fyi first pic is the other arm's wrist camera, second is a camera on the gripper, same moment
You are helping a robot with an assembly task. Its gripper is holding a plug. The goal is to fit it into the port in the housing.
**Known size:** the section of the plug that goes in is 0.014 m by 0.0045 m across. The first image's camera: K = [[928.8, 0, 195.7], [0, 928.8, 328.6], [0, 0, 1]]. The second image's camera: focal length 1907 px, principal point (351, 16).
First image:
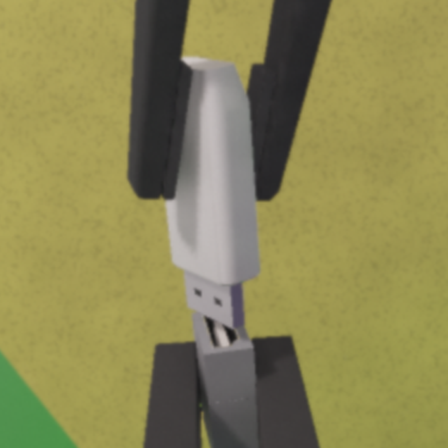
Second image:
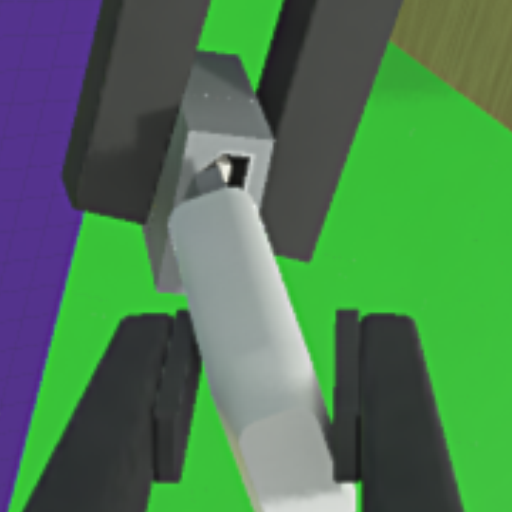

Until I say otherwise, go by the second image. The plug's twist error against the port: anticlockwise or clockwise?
The twist error is anticlockwise.
